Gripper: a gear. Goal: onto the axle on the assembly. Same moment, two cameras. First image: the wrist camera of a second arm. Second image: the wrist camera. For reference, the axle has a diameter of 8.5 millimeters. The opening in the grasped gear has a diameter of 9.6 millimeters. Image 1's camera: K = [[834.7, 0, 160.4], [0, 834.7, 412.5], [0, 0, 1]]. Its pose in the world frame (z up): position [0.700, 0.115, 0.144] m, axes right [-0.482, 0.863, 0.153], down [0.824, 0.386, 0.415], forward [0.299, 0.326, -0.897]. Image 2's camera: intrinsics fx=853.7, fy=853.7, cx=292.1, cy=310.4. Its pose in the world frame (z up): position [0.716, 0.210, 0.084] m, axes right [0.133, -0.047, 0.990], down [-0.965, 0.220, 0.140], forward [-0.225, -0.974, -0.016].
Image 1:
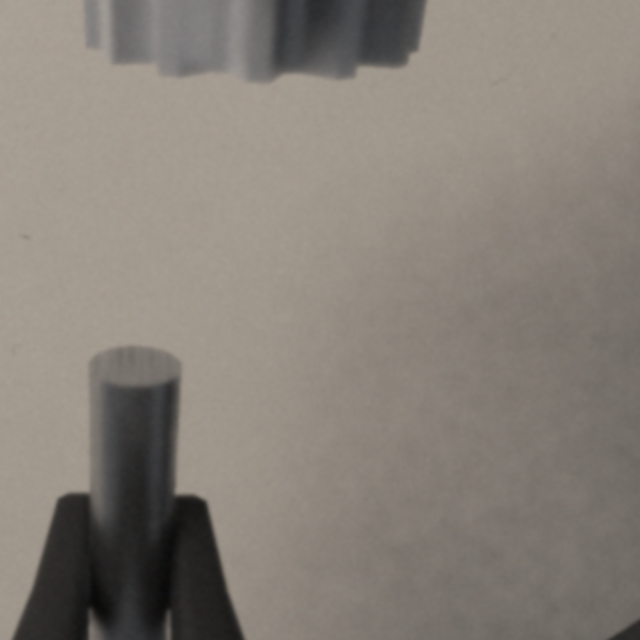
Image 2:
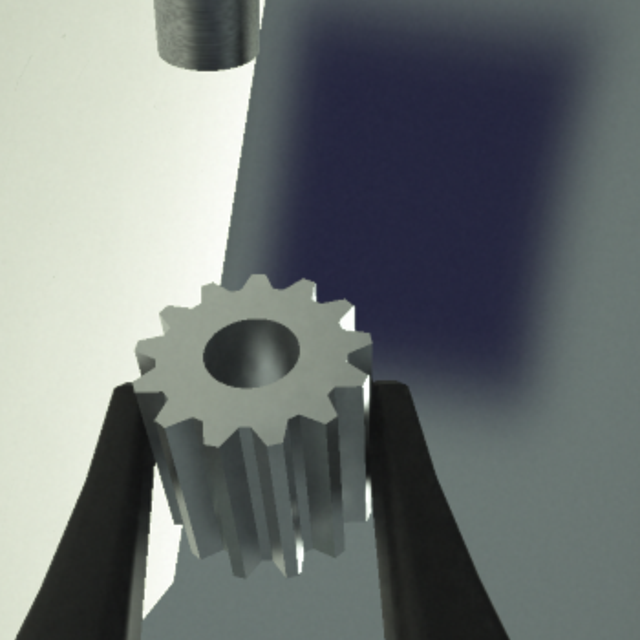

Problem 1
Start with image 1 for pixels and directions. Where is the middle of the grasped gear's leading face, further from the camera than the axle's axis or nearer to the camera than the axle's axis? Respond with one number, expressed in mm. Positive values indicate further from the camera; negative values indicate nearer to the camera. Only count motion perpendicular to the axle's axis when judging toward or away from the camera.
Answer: -2.9

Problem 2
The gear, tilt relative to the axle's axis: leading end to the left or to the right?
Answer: Right

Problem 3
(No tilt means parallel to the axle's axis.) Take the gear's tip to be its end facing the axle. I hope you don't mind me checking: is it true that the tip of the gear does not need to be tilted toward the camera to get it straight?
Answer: No

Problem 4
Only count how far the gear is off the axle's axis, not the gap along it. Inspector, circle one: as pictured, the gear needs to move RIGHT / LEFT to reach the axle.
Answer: Left

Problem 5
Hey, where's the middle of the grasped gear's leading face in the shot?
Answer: [249, 44]

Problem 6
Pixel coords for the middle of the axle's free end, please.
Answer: [135, 365]

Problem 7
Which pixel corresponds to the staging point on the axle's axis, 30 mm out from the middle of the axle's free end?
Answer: [143, 0]

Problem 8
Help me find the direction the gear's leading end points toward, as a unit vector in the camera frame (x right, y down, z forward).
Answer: [0.00, 0.83, 0.56]

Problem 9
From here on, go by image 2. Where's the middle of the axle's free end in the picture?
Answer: [209, 49]

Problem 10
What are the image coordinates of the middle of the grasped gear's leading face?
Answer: [251, 352]

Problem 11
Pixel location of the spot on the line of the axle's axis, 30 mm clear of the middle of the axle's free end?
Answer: [221, 318]

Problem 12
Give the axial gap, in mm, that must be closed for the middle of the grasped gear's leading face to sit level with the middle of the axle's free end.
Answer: 27.6 mm

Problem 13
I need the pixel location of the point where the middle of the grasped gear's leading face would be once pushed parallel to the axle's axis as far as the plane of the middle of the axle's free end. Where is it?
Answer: [247, 91]

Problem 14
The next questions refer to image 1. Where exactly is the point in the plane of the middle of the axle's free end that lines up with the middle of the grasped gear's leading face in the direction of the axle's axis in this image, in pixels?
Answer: [222, 383]

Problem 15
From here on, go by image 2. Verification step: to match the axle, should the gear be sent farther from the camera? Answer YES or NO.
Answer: YES

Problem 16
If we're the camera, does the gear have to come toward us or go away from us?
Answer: away from us
